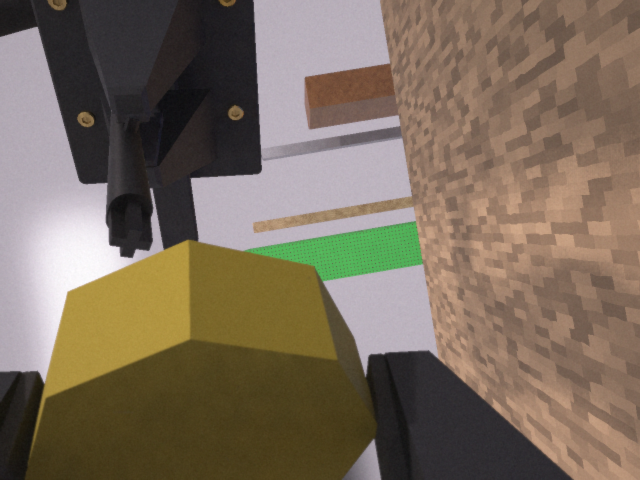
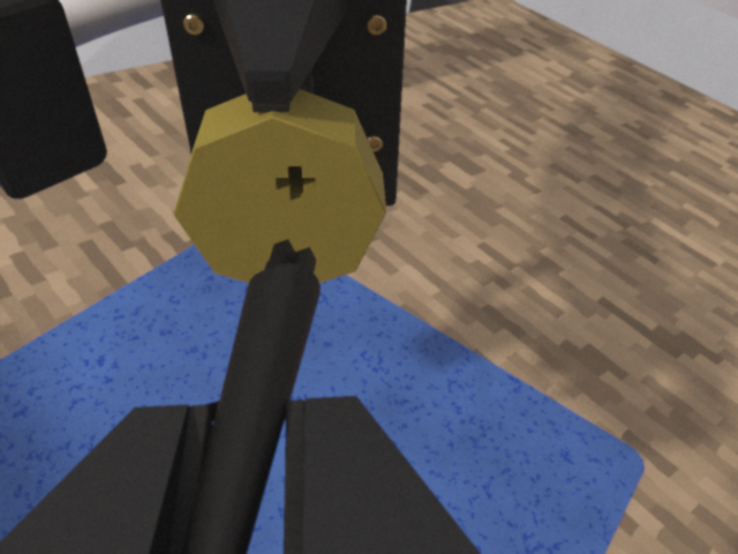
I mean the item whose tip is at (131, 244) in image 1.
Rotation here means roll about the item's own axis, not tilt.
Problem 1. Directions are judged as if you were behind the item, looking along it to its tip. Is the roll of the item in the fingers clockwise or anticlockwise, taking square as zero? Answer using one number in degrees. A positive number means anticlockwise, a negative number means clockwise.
+23
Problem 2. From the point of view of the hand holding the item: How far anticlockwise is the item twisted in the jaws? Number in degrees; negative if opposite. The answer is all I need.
+23
